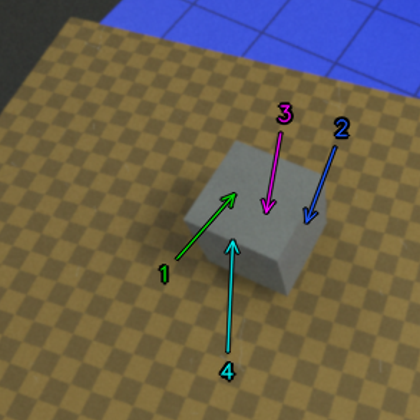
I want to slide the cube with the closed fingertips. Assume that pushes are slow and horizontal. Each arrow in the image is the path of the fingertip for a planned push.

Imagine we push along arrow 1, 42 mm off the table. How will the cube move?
It slides, and turns clockwise by about 20° (seen from above).
